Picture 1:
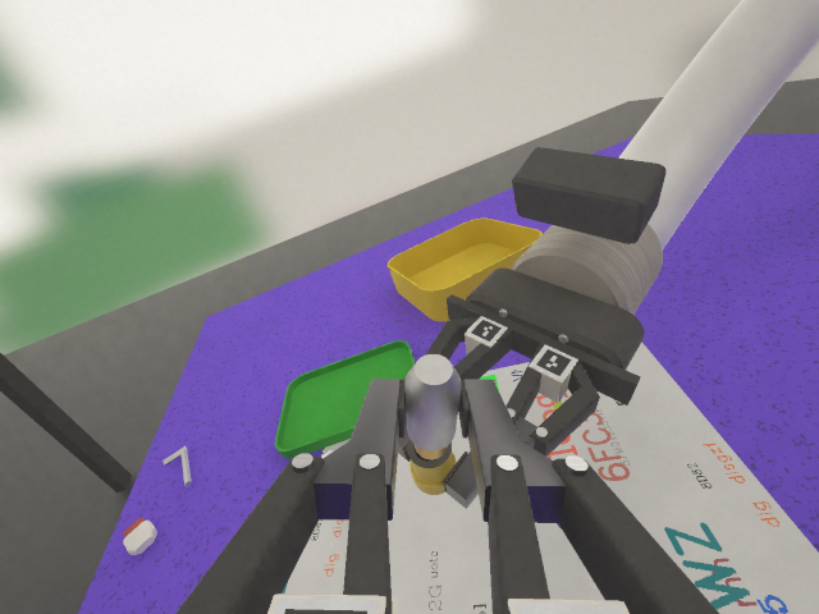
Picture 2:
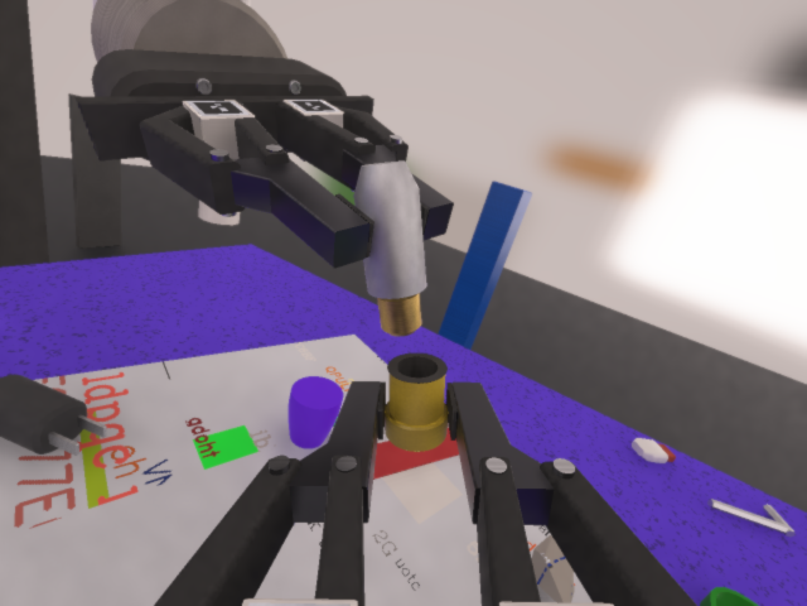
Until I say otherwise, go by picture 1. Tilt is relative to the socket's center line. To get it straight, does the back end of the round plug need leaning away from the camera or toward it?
Away from the camera
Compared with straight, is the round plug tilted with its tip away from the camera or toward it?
It's tilted with its tip away from the camera.
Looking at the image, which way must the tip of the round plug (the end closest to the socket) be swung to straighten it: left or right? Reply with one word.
right
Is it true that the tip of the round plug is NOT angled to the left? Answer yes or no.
no
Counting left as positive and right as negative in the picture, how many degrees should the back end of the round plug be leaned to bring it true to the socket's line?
6°
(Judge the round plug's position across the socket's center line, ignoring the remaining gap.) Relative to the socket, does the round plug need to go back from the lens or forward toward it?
Back from the lens, 6 mm.
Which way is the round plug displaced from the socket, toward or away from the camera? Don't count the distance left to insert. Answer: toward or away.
toward
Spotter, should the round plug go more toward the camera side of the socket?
No
